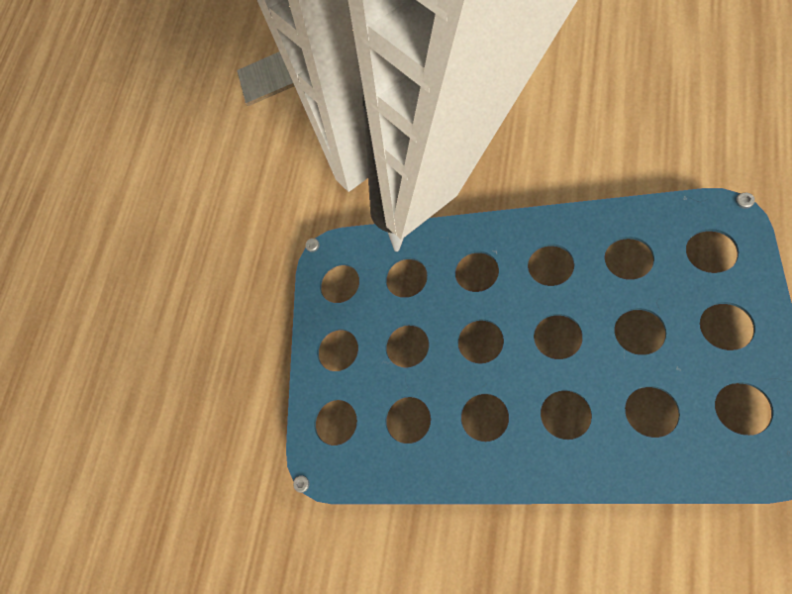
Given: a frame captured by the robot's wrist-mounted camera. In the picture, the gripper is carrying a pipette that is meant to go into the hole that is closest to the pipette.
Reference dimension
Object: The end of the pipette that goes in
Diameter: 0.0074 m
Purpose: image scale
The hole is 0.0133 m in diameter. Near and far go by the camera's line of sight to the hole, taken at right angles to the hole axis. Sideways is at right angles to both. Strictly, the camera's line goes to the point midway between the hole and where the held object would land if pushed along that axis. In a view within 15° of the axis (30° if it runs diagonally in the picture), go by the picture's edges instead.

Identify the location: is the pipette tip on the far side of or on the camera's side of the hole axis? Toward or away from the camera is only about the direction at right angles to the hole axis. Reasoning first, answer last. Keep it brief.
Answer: Tip at (396, 249), hole at (406, 277)
Gap along the axis ≈ 21.8 mm
Pushed straight in, it lands at (412, 276)
Its miss has a component of 2.8 px towards the camera
Scale that way ≈ 2.98 px/mm
Offset = 2.8 / 2.98 = 0.9 mm
So: camera's side
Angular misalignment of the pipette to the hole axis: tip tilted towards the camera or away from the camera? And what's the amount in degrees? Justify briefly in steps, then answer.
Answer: Tip at (396, 249)
10 mm back along its center line: (396, 228)
If it were straight, that would be at (387, 233)
The difference has a component of 0.6 px away from the camera
At about 3.44 px/mm, that's 0.6 / 3.44 = 0.2 mm
Its top leans asin(0.2 / 10) = 1° that way, so its tip points towards the camera
So: 1 degree towards
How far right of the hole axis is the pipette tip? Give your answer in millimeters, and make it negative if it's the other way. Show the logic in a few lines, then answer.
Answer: Tip at (396, 249), hole at (406, 277)
Gap along the axis ≈ 21.8 mm
Pushed straight in, it lands at (412, 276)
Its miss has a component of 5.6 px right
Scale that way ≈ 3.25 px/mm
Offset = 5.6 / 3.25 = 1.7 mm
So: 1.7
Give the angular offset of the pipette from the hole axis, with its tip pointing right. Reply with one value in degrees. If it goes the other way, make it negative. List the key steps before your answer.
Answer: Tip at (396, 249)
10 mm back along its center line: (396, 228)
If it were straight, that would be at (387, 233)
The difference has a component of 10.2 px right
At about 3.91 px/mm, that's 10.2 / 3.91 = 2.6 mm
Its top leans asin(2.6 / 10) = 15° that way, so its tip points left
So: -15
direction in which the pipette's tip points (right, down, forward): [0.00, 0.45, 0.89]
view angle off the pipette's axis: 32 degrees
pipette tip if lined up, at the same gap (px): (389, 249)
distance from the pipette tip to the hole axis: 2.0 mm
